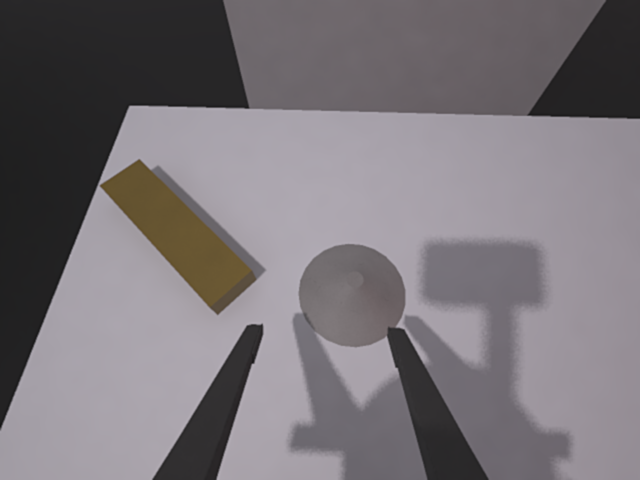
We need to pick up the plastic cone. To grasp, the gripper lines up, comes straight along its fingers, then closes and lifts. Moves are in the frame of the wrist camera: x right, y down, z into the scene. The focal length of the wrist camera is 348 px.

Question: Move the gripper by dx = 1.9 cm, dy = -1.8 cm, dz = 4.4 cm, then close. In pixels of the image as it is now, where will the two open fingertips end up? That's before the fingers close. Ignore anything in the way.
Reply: (308, 278) and (405, 280)

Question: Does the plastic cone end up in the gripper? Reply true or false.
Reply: false

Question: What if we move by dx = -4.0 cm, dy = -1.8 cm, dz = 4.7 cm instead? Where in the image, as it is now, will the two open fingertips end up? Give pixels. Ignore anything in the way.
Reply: (209, 278) and (304, 280)

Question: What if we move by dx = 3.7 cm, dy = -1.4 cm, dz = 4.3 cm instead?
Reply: (337, 285) and (436, 287)

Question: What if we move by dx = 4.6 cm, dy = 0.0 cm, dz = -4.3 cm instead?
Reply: (378, 361) and (549, 365)

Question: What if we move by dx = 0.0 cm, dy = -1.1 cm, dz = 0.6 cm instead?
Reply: (265, 302) and (384, 305)
